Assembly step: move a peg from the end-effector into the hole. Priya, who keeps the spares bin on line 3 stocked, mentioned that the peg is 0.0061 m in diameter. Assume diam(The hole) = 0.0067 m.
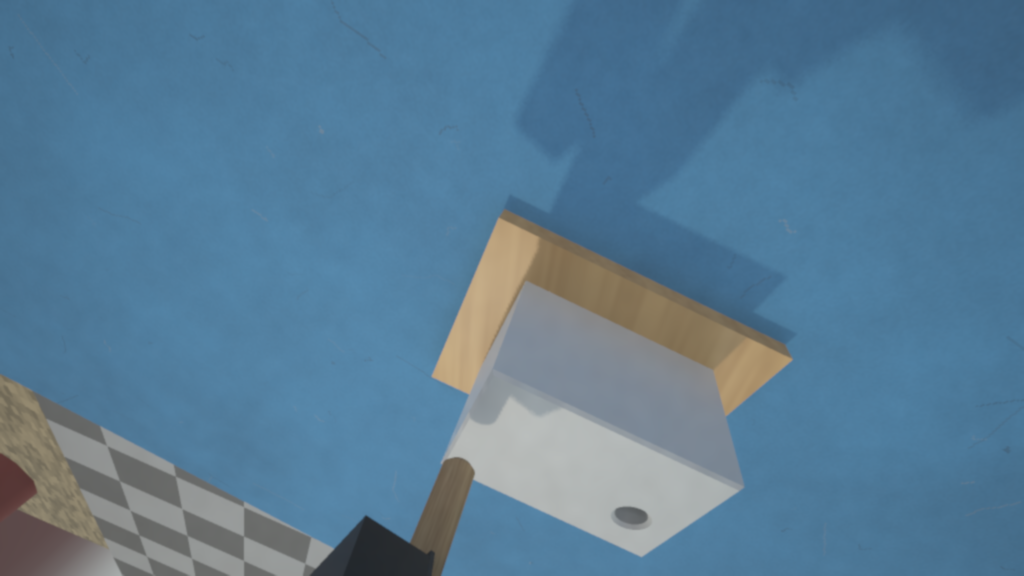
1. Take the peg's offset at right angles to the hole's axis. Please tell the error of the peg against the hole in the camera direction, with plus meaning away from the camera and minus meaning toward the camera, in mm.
-17 mm
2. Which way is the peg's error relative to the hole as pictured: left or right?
Left
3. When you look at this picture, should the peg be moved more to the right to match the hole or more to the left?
right
